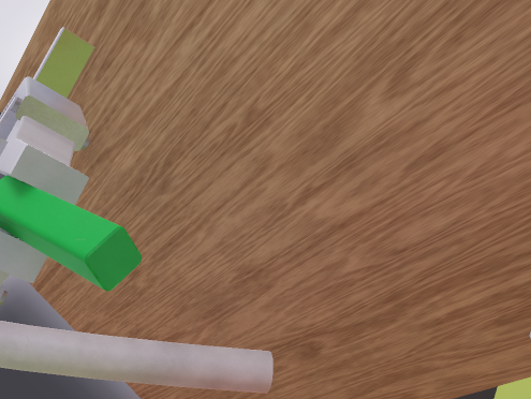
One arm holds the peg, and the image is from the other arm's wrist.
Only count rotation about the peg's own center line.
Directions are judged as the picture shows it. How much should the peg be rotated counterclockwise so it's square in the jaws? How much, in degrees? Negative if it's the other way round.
+25

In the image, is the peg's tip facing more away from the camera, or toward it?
Toward

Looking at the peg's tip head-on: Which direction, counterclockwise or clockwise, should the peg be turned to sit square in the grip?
Counterclockwise
